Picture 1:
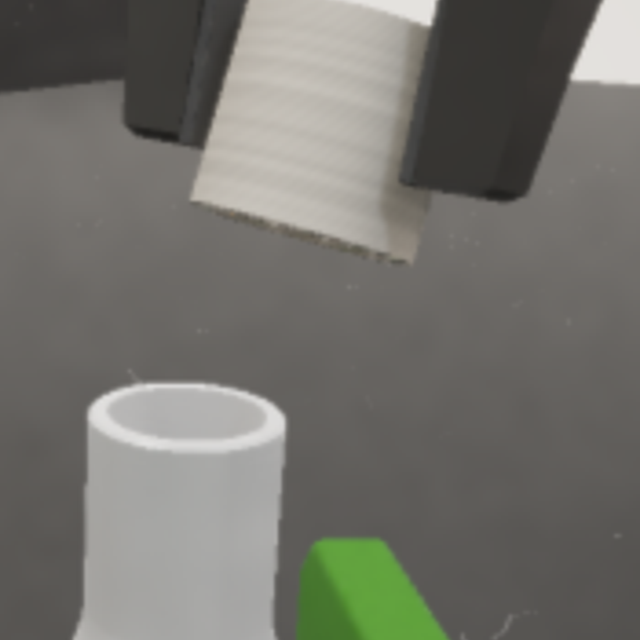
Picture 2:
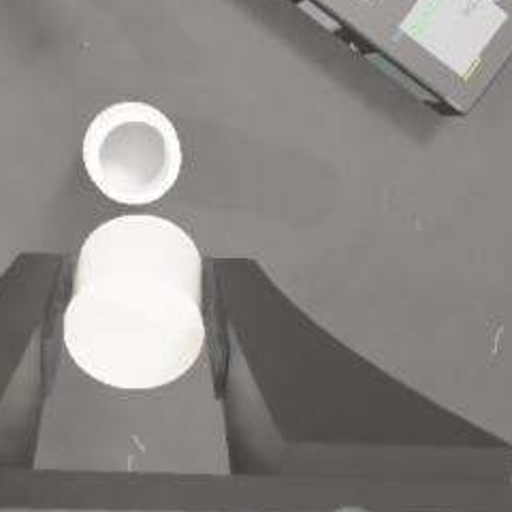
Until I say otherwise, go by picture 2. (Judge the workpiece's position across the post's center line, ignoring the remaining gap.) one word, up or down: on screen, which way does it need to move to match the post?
up

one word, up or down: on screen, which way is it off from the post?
down

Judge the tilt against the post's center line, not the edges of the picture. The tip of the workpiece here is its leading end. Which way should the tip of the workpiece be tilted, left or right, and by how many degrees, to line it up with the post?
Left, 5 degrees

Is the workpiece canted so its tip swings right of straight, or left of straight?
Right

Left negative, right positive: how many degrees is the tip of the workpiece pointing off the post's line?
5°

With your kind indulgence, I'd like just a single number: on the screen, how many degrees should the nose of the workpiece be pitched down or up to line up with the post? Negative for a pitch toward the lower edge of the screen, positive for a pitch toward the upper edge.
-18°

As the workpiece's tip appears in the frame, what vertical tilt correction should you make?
Tip tilted down

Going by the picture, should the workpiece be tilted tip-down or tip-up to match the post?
tip-down
